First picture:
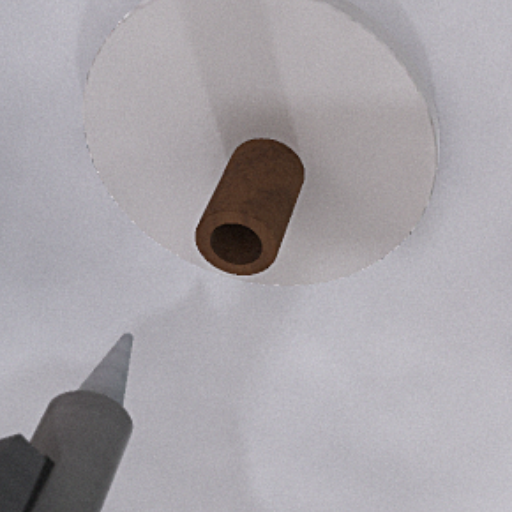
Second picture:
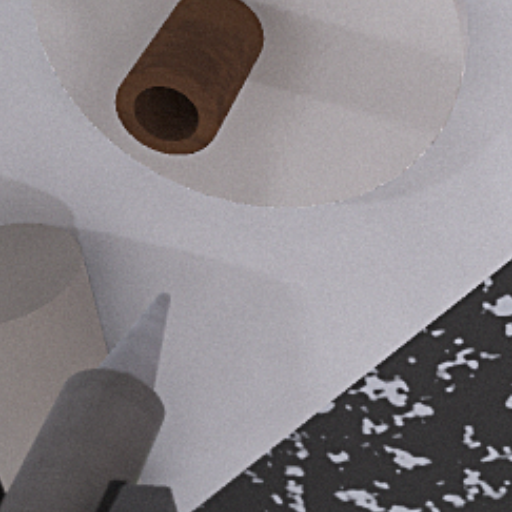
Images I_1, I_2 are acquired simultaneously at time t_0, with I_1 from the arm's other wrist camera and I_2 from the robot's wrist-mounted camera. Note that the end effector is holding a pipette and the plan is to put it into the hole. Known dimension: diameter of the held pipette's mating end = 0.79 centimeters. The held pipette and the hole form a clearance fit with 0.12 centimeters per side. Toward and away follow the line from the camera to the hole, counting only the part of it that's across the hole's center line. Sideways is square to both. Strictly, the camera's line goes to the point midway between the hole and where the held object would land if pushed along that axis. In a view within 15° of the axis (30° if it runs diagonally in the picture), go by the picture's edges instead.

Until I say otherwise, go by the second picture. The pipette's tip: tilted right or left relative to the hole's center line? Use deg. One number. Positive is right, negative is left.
-1
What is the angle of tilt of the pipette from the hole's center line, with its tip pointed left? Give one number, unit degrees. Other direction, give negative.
1
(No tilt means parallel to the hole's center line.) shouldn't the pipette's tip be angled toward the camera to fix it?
no
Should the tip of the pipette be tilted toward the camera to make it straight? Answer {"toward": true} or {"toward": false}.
{"toward": false}
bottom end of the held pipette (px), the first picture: [128, 336]
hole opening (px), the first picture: [236, 244]
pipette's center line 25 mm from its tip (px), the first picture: [68, 467]
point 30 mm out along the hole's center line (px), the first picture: [189, 354]
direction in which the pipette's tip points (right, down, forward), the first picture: [0.02, -0.53, 0.85]
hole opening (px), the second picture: [166, 114]
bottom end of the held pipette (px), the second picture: [164, 296]
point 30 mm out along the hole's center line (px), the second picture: [89, 238]
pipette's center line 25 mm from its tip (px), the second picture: [86, 461]
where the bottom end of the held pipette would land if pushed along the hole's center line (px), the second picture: [252, 122]
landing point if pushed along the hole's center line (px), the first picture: [202, 189]
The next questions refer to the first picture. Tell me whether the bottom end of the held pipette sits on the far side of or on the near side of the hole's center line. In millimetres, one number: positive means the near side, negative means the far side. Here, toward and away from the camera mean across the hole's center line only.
9.2
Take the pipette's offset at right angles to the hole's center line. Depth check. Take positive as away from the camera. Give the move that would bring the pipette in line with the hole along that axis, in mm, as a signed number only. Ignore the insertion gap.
+9.2
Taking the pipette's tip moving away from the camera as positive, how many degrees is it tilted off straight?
2°
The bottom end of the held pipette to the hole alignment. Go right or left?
right
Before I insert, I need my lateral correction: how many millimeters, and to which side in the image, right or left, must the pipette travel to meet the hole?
9.9 mm, right
